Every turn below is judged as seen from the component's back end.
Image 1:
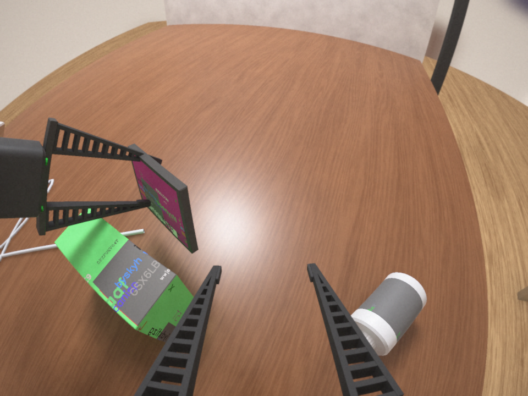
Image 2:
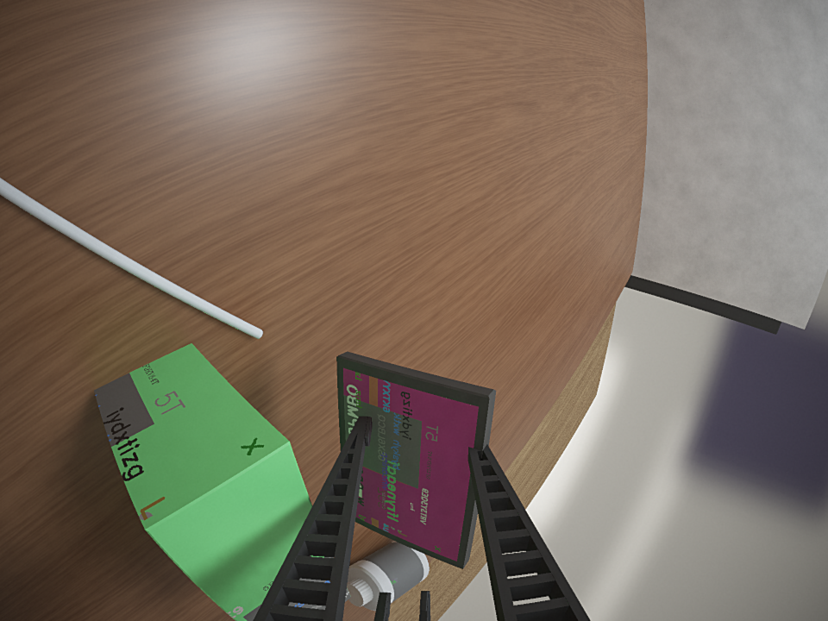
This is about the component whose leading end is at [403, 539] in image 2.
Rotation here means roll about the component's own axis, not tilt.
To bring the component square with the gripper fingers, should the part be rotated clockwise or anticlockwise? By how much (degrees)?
30.9° anticlockwise
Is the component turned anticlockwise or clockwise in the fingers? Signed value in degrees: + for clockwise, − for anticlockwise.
30.9
